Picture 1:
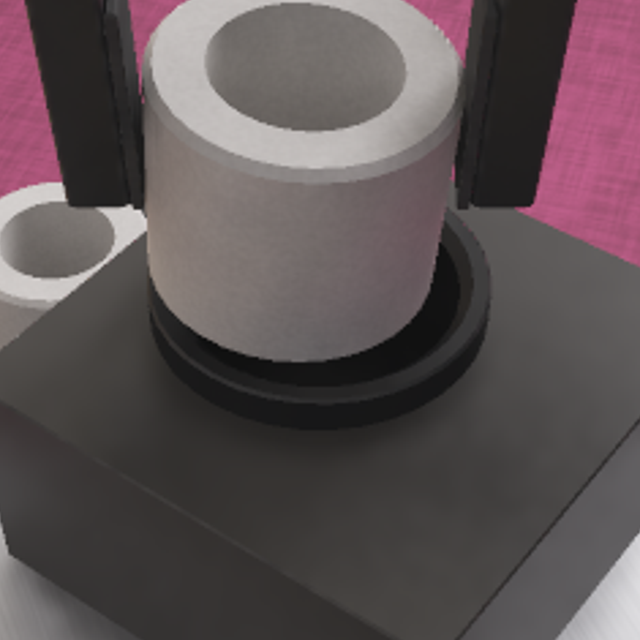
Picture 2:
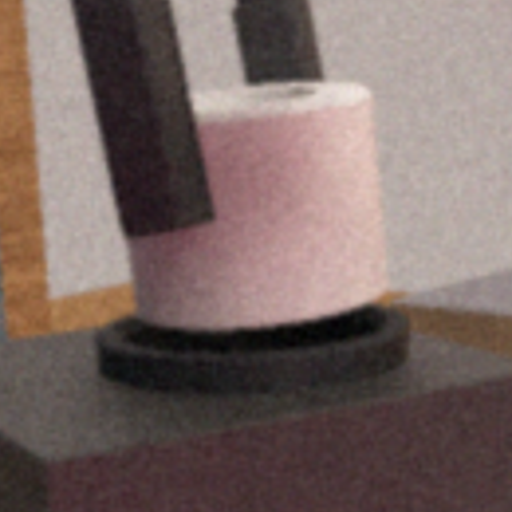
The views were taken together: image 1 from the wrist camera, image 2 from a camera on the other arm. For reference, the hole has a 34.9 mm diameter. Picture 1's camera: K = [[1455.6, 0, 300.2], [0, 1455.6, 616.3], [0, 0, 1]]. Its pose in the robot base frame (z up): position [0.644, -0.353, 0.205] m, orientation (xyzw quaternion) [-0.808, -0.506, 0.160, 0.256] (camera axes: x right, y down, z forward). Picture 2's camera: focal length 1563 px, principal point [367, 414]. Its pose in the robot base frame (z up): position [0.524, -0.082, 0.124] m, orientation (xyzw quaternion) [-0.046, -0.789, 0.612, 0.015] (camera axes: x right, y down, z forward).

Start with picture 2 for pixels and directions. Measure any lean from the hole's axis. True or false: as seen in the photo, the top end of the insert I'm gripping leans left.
True
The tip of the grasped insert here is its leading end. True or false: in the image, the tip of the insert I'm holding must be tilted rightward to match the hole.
False
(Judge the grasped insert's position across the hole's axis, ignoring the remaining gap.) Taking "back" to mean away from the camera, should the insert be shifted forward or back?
forward
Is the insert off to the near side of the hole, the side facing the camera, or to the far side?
far
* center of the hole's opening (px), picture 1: [319, 275]
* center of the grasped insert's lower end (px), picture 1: [291, 255]
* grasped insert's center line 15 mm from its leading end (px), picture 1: [298, 155]
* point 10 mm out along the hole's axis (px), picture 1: [320, 209]
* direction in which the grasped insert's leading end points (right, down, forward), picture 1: [-0.06, 0.54, 0.84]
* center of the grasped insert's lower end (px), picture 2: [262, 296]
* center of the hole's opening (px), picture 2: [253, 323]
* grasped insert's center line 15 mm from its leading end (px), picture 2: [249, 187]
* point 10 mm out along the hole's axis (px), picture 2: [249, 250]
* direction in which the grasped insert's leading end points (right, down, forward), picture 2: [0.09, 0.95, 0.29]
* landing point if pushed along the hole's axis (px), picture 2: [263, 318]
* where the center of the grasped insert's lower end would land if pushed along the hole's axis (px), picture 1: [291, 275]
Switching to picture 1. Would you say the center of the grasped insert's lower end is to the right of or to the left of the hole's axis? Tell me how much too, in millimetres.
left, 3.4 mm
